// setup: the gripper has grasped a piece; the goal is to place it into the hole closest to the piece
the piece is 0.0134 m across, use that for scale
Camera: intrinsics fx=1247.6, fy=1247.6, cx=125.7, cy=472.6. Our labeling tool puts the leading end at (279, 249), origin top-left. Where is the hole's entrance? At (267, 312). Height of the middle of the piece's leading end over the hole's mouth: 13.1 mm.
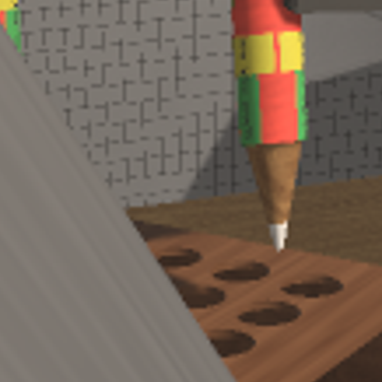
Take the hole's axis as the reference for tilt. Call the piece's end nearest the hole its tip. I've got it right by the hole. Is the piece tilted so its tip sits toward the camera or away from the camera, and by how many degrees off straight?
Tip toward the camera, 11°

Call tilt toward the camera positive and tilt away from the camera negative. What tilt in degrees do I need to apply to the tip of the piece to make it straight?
-11°

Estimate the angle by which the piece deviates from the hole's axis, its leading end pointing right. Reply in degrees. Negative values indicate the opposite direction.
4

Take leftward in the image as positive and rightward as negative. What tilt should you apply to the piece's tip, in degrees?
4°

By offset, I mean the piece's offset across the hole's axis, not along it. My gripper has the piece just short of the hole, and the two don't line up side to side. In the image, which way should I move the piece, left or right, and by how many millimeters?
Left, 2.2 mm

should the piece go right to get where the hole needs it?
no
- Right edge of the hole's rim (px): (301, 312)
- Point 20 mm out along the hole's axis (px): (268, 219)
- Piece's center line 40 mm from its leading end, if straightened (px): (282, 46)
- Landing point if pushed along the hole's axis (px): (278, 309)
